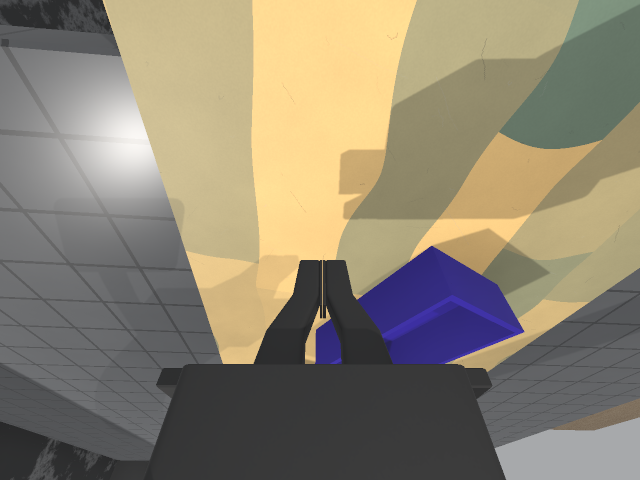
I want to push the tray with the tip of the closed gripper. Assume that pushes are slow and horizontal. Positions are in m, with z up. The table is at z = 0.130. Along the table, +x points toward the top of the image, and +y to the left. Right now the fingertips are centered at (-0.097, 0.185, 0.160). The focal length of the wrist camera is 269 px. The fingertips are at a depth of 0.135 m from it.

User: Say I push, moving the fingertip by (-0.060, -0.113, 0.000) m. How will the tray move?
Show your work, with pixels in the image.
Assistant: The push goes from (322, 267) to (495, 327).
In the image, it goes mostly right.
The center of mass is at (400, 324). Projected to the push's height, it's at (405, 346).
The push's line passes above the center of mass.
Pushing right, above the center of mass, turns it clockwise.
Answer: It slides, and turns clockwise by about 45° (seen from above).

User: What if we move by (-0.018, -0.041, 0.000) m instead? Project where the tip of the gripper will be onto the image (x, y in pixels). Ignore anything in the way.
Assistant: (397, 289)

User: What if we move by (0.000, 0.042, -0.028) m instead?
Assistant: (249, 229)

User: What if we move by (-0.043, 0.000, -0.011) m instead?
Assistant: (322, 297)

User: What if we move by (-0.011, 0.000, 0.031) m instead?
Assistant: (322, 337)

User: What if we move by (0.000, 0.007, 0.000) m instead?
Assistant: (309, 267)

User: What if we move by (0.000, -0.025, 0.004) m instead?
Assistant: (374, 273)
